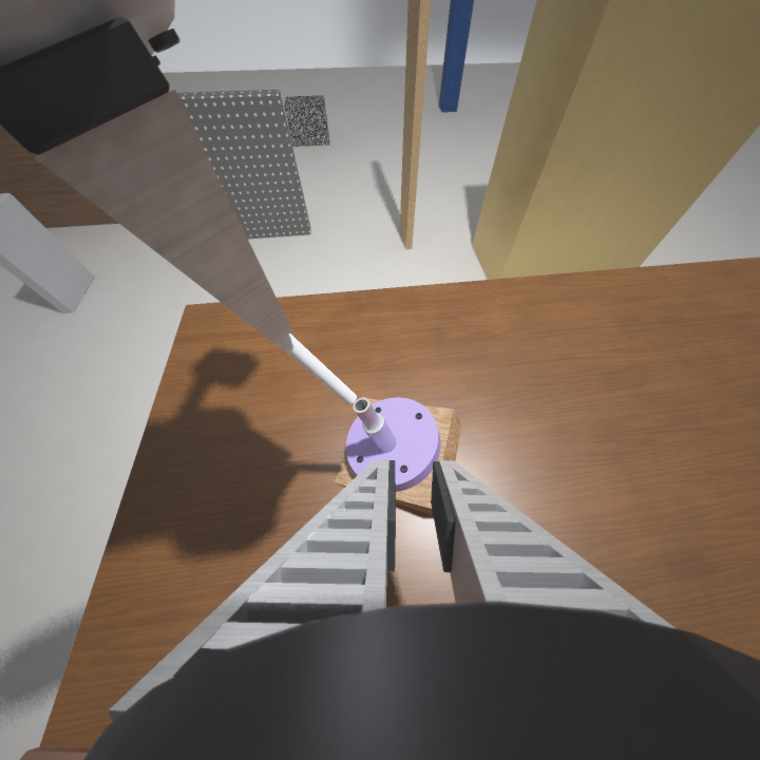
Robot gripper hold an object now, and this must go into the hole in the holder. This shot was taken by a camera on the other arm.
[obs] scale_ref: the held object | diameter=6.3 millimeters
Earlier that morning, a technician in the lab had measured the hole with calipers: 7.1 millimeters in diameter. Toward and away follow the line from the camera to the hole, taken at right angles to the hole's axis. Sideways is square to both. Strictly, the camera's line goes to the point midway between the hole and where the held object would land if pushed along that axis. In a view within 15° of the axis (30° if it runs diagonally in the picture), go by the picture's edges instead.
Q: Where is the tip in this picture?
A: (351, 399)
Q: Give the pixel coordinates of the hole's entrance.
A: (361, 405)
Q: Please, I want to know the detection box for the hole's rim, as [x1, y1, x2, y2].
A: [355, 399, 367, 410]
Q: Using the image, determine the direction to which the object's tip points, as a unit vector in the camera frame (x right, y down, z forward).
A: [0.50, 0.56, 0.66]
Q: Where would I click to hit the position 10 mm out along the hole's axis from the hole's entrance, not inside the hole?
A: (354, 394)
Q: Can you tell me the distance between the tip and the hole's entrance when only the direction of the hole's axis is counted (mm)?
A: 14 mm
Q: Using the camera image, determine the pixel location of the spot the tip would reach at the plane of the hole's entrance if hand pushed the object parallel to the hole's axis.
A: (361, 413)
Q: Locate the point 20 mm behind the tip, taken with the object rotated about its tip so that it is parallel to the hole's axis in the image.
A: (334, 374)
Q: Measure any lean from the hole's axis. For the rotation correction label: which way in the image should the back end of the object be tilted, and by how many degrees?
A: Right, 10°
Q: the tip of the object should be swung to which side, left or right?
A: left
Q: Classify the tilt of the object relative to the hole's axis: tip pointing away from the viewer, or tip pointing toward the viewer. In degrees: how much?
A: toward, 11°
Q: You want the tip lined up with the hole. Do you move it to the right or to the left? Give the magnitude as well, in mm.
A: right, 3 mm
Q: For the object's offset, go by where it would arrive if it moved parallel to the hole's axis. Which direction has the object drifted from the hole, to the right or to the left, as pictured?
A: It has drifted to the left.
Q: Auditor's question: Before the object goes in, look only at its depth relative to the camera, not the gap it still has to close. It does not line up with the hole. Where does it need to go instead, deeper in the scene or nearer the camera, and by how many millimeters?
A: Deeper in the scene, 5 mm
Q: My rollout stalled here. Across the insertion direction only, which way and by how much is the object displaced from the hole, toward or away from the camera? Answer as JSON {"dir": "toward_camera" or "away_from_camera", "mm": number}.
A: {"dir": "toward_camera", "mm": 5}
